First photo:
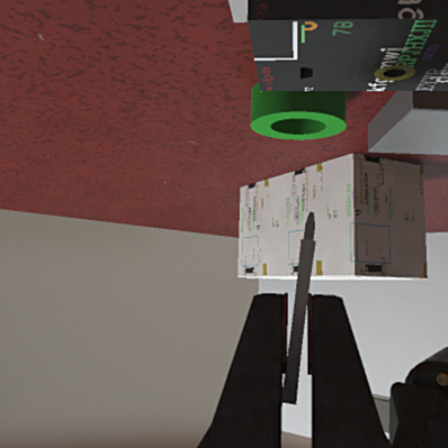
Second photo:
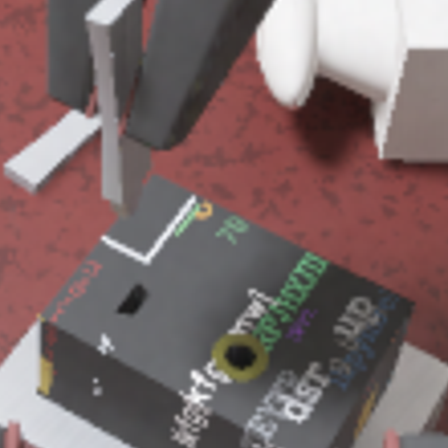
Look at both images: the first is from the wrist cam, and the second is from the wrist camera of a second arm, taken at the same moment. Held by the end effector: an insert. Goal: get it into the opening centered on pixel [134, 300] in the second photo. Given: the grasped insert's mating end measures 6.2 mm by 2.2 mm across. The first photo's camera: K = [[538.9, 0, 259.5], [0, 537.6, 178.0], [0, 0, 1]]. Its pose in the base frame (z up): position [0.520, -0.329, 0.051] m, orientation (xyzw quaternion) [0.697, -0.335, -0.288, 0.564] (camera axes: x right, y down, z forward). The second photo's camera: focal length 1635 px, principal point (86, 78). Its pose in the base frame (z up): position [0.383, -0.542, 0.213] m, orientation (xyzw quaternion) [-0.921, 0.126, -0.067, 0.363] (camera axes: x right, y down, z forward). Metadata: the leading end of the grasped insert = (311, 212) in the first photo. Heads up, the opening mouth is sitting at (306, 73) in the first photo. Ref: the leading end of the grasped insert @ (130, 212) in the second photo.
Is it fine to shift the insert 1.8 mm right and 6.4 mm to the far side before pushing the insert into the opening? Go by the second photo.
Not yet. Tilt the insert's tail end 6.1° right and 2.8° to the near side, pivoting on its tip. Then make that move, and push it straight in.
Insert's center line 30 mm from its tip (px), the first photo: (294, 355)
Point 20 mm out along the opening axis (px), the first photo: (306, 163)
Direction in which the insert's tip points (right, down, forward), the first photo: [0.14, -0.97, 0.18]
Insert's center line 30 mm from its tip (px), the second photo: (118, 54)
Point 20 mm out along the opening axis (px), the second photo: (141, 220)
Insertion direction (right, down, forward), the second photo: [-0.03, 0.69, 0.73]
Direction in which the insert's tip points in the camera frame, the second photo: [0.07, 0.72, 0.69]
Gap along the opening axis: 29.4 mm
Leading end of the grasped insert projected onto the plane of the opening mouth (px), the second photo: (120, 333)
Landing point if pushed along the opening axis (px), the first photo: (312, 84)
